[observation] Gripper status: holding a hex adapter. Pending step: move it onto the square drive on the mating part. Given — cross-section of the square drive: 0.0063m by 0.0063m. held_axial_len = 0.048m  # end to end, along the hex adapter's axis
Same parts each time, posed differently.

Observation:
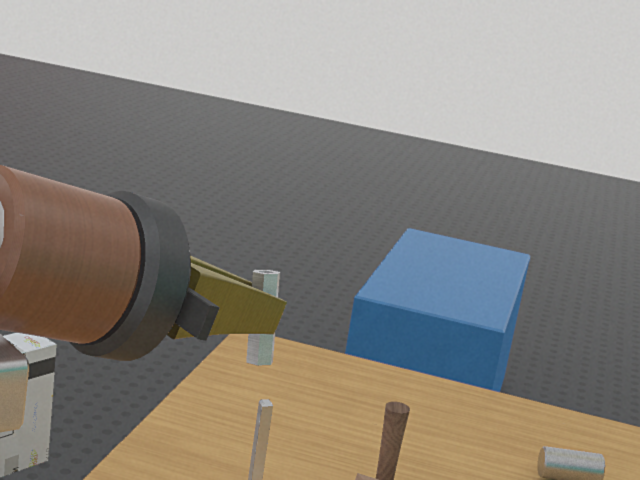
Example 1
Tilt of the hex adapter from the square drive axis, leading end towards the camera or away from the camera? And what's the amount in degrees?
11° towards
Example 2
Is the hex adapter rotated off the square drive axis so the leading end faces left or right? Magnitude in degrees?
4° right
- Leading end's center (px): (259, 362)
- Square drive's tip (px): (266, 401)
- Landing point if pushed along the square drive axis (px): (254, 401)
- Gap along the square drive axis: 22.7 mm

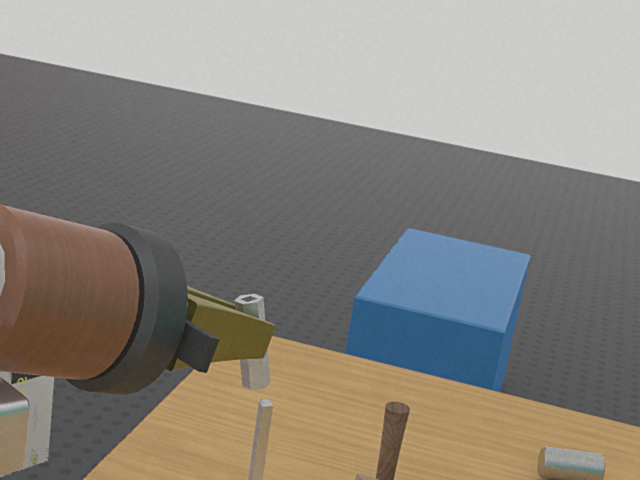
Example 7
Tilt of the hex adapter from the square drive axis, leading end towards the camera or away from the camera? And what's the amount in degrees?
1° towards
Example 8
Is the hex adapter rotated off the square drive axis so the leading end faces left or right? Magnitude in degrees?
12° right
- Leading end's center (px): (256, 384)
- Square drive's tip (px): (266, 401)
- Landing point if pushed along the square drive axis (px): (254, 401)
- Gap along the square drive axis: 10.1 mm

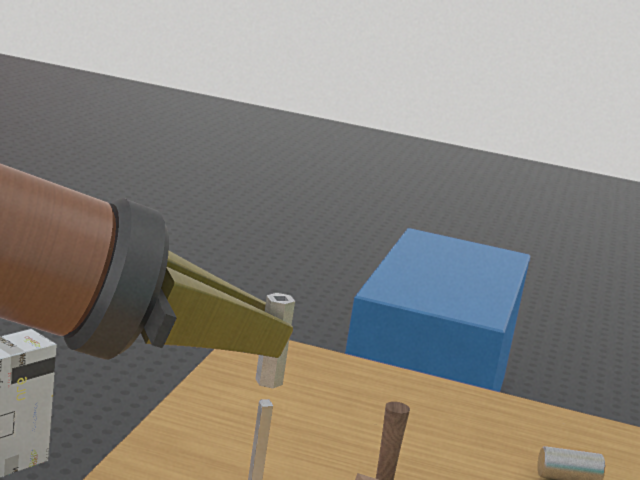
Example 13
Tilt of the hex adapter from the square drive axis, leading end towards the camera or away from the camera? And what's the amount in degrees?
0°
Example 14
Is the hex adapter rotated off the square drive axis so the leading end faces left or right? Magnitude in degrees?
0°
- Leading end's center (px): (269, 382)
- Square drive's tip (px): (266, 401)
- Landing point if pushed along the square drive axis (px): (266, 401)
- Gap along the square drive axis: 11.0 mm
